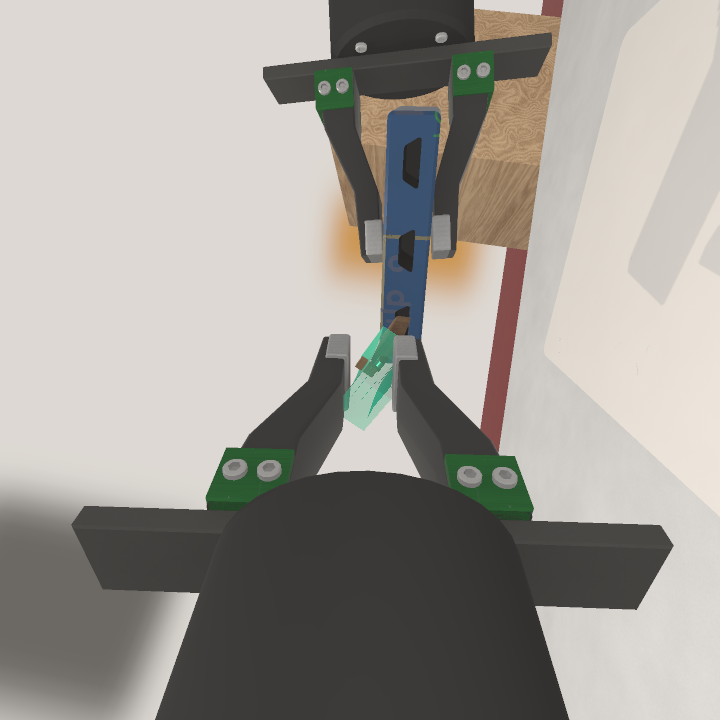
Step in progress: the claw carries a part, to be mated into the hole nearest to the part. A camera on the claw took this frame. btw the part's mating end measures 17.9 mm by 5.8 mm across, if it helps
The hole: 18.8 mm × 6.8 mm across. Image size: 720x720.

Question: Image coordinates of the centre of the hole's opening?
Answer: [401, 323]
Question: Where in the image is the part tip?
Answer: [395, 328]
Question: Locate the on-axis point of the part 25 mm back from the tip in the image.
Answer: [383, 355]
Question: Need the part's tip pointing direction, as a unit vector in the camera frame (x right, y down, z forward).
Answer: [0.27, -0.50, 0.82]
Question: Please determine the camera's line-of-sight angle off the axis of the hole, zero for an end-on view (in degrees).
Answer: 27
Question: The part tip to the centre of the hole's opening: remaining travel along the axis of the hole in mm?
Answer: 10.8 mm
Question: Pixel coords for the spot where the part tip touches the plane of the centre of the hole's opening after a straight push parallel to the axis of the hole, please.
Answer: [397, 317]
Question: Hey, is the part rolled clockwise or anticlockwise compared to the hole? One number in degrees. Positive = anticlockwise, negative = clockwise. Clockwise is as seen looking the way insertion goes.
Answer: -30
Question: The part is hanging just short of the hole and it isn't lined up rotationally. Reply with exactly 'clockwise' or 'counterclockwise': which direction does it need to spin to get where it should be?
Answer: counterclockwise
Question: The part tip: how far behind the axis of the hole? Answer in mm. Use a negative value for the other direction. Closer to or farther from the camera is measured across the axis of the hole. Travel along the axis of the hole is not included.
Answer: -2.8
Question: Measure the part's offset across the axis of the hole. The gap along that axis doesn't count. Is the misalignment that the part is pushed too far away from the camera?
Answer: No
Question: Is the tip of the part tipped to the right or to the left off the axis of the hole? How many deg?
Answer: 7° right
